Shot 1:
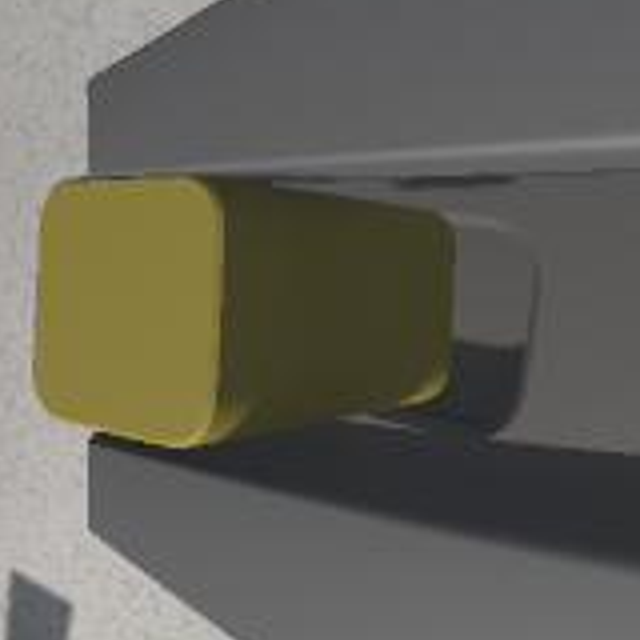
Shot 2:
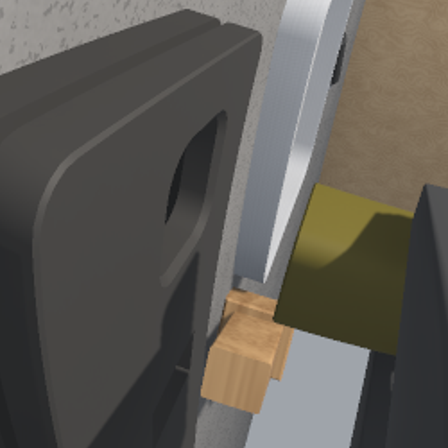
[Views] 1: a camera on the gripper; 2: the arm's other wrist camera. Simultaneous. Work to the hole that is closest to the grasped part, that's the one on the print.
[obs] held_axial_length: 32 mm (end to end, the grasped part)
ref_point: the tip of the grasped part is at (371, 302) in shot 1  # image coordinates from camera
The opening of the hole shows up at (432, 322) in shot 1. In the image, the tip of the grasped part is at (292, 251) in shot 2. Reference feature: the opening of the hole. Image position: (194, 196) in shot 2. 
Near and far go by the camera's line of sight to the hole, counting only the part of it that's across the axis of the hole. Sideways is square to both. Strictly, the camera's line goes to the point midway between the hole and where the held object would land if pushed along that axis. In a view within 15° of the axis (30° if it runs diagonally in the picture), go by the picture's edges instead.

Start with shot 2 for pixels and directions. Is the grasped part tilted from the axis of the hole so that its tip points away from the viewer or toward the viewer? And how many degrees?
toward, 2°

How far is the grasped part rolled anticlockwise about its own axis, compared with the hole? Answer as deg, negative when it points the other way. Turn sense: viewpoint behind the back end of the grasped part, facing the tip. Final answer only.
+6
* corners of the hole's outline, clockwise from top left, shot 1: (360, 214), (535, 233), (507, 438), (338, 398)
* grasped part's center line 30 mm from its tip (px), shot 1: (141, 305)
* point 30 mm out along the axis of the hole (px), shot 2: (398, 258)
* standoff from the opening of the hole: 15 mm
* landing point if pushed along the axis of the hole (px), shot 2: (189, 217)
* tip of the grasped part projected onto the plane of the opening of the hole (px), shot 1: (443, 295)

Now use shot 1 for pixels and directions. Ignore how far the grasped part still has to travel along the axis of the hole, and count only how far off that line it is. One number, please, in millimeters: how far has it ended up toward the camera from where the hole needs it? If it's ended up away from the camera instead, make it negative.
+2 mm

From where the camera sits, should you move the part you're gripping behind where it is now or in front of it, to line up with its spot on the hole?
Behind
